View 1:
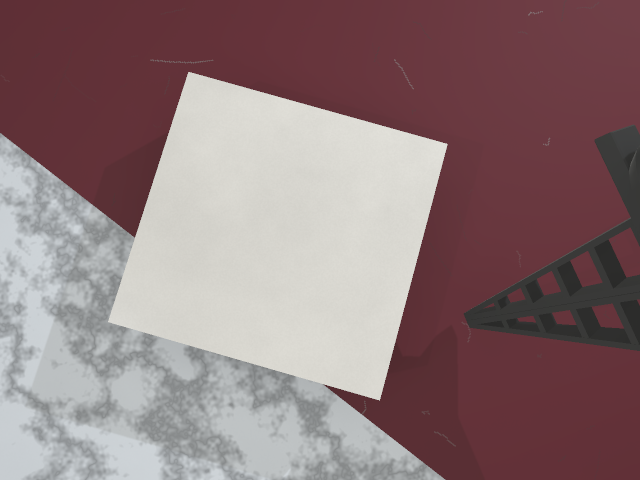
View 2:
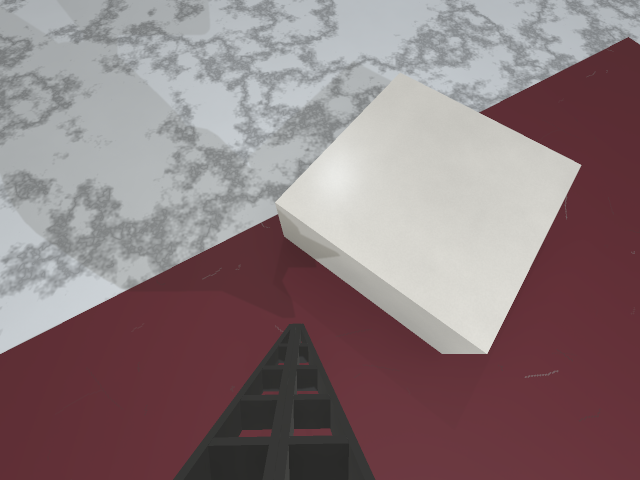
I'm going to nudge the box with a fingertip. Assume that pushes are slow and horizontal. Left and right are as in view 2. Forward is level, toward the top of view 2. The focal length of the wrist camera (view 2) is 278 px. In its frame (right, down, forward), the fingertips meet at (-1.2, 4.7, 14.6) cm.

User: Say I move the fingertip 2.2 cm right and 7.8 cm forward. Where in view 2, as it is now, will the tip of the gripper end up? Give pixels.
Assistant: (334, 200)

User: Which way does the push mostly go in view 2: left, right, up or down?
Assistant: up

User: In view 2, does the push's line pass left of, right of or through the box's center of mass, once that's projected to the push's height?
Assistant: Left of it

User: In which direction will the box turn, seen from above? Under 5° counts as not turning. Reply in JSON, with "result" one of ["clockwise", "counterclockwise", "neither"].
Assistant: {"result": "clockwise"}

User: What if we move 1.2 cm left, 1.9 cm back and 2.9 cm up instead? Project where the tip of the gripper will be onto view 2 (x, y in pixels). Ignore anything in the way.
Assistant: (260, 372)

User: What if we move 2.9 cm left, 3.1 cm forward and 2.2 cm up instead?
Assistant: (236, 260)

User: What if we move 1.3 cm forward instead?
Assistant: (297, 303)
